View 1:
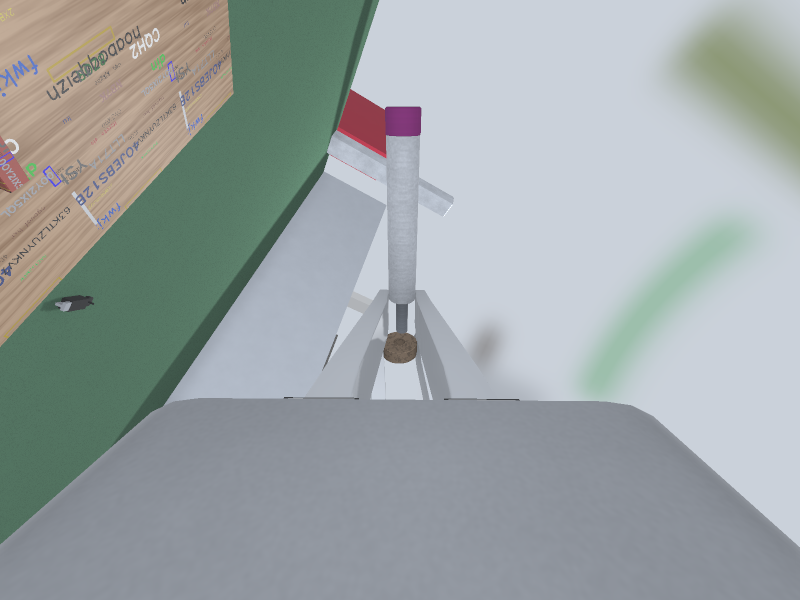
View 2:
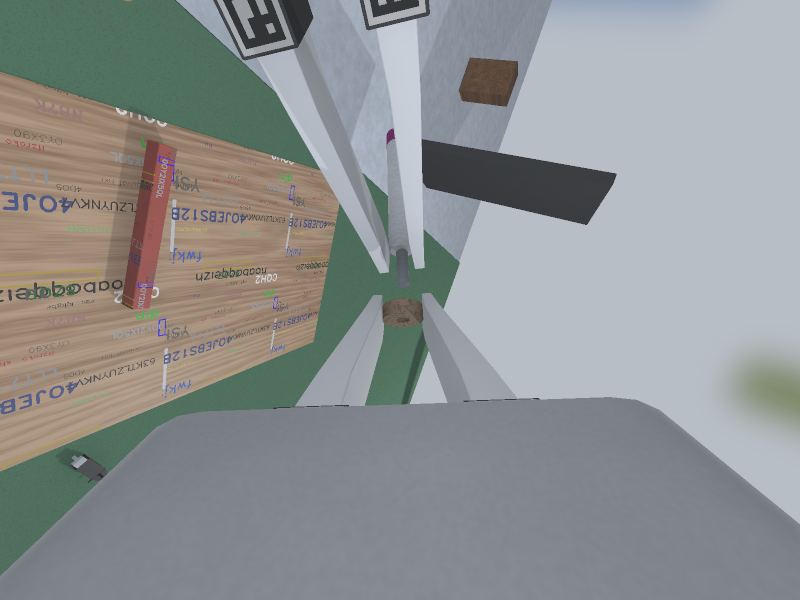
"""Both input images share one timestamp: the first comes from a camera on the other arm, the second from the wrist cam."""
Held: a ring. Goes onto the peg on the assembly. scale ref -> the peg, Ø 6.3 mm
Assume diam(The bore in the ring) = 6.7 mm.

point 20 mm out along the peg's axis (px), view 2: (404, 322)
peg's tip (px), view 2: (403, 285)
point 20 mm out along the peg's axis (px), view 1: (401, 359)
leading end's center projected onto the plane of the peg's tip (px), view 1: (399, 327)
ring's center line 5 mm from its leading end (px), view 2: (402, 315)
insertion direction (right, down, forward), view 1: [0.00, -0.86, -0.51]
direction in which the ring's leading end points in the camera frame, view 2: [-0.03, -0.91, 0.41]
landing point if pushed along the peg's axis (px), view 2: (401, 289)

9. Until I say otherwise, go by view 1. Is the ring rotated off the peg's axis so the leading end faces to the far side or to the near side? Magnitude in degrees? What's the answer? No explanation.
0°

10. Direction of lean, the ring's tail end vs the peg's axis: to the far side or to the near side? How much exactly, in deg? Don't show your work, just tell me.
0°
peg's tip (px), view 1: (401, 331)
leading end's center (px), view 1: (399, 341)
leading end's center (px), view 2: (402, 306)
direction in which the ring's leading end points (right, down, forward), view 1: [0.00, -0.86, -0.51]

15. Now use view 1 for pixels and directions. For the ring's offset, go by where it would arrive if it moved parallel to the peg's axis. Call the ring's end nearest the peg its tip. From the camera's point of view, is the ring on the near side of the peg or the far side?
The far side.
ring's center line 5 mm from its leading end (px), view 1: (399, 348)
